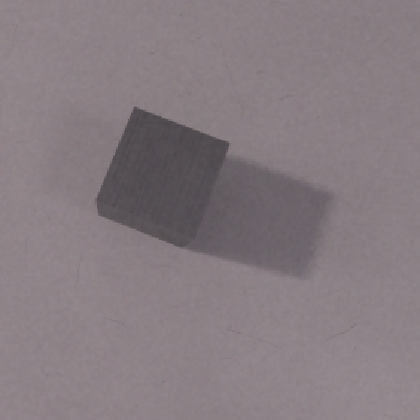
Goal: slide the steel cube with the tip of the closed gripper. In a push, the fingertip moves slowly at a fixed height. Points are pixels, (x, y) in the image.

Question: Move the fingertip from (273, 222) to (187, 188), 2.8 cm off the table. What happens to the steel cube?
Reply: It slides along with almost no turn.
